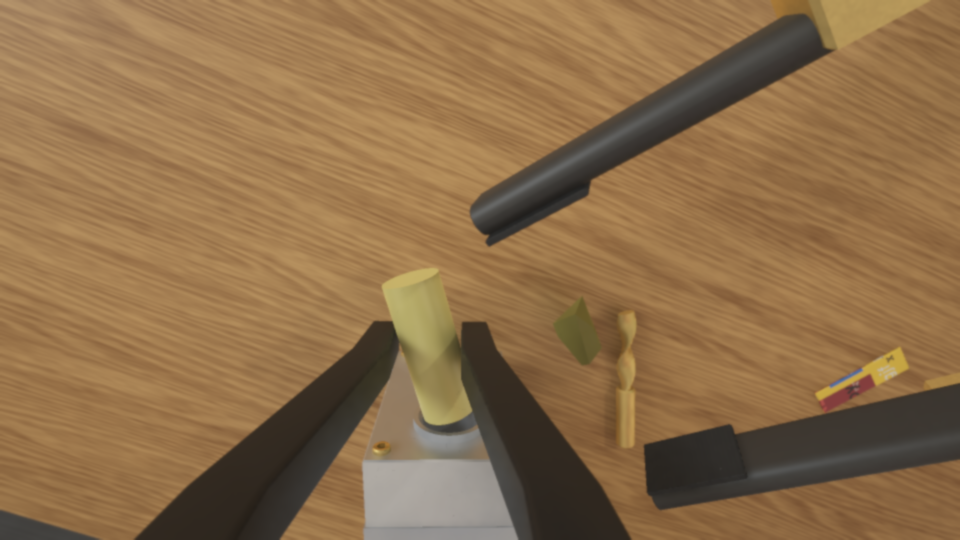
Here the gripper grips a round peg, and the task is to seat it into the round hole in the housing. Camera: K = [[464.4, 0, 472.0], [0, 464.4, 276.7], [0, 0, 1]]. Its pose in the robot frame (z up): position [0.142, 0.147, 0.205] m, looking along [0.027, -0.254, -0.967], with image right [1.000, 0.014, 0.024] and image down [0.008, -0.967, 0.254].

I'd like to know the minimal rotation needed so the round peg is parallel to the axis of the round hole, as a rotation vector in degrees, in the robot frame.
[0, 0, -15]

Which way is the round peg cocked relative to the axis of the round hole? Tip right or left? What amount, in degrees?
right, 15°

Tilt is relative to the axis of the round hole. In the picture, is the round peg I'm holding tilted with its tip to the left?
No

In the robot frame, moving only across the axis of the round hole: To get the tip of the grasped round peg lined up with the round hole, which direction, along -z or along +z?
-z

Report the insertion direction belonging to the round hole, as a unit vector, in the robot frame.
[0.00, -1.00, 0.00]

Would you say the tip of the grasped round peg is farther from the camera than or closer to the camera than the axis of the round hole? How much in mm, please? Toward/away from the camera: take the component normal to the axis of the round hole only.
closer, 4.6 mm

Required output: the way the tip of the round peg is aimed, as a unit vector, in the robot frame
[0.27, -0.96, 0.01]
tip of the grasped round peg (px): (450, 408)
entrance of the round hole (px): (450, 414)
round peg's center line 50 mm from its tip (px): (410, 280)
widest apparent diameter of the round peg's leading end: 55 px
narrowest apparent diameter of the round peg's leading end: 27 px
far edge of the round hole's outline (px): (450, 400)
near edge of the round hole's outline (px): (450, 430)
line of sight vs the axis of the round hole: 59°
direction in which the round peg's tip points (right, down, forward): [0.25, 0.94, 0.25]
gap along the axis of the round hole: 5.3 mm
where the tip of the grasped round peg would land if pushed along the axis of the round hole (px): (449, 421)
